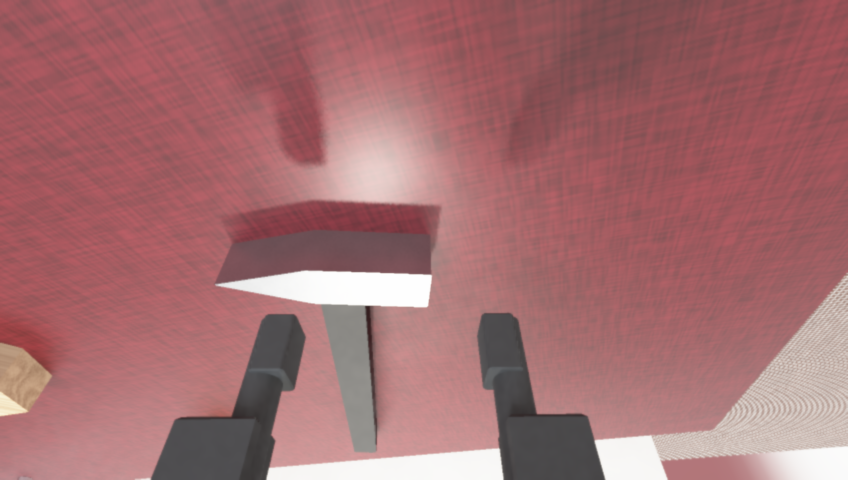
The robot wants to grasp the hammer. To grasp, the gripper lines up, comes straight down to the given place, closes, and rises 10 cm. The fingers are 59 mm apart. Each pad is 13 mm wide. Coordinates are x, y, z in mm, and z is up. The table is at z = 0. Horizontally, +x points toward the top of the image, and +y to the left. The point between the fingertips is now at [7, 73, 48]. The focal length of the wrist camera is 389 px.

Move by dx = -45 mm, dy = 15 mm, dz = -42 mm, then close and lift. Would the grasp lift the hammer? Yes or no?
Yes

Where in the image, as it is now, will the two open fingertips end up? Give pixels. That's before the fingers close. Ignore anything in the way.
[310, 298] and [430, 298]

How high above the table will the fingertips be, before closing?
6 mm

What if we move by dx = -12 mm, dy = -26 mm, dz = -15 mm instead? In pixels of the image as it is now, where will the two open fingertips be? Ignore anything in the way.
[385, 306] and [539, 305]

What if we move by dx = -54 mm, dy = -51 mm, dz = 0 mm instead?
[446, 388] and [581, 387]

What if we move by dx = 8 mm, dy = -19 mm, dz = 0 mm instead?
[356, 312] and [541, 311]
